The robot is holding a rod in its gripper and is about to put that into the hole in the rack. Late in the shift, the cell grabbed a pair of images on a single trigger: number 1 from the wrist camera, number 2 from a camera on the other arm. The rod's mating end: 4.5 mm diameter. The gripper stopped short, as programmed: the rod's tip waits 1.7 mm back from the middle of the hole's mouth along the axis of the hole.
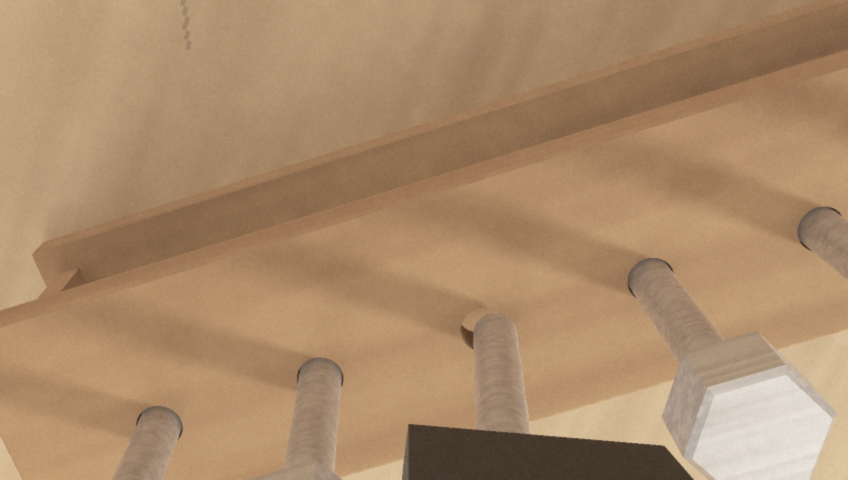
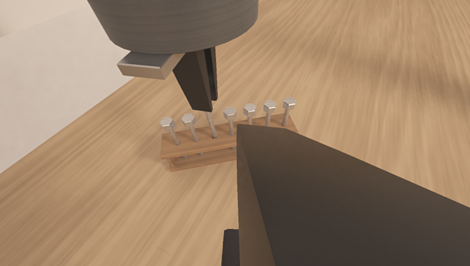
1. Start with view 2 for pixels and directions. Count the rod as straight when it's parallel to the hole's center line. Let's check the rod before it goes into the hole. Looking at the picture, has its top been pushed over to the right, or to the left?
Left
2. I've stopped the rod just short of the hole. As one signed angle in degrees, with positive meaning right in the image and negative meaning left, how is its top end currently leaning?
-3°
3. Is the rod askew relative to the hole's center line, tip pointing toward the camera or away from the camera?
Toward
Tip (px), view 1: (495, 333)
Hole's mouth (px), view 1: (484, 329)
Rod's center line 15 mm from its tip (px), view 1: (500, 394)
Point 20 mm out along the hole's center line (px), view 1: (506, 422)
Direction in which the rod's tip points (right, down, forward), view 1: [0.04, -0.27, 0.96]
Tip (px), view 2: (215, 135)
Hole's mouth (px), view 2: (214, 137)
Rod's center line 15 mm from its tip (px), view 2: (211, 125)
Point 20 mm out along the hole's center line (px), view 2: (211, 123)
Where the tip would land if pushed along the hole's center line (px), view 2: (215, 136)
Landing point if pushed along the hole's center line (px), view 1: (493, 327)
